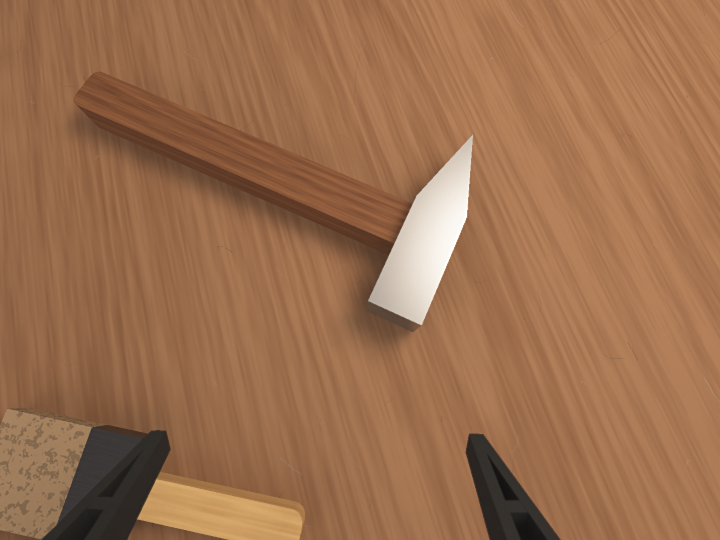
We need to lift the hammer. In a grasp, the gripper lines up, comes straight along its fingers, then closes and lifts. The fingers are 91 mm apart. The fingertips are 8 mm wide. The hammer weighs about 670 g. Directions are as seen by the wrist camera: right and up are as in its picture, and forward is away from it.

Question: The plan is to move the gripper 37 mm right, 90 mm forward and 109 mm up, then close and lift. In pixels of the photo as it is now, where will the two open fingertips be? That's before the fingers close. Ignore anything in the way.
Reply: (320, 162) and (491, 165)

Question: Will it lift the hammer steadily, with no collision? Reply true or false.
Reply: false
